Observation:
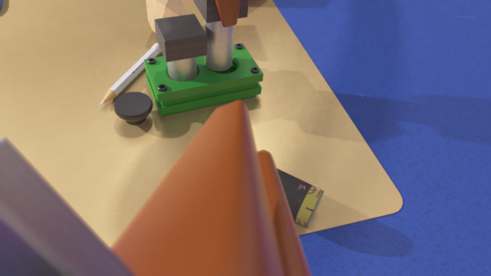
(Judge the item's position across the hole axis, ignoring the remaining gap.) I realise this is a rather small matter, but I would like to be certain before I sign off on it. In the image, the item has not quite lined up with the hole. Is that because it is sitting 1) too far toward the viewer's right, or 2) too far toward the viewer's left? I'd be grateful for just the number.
2
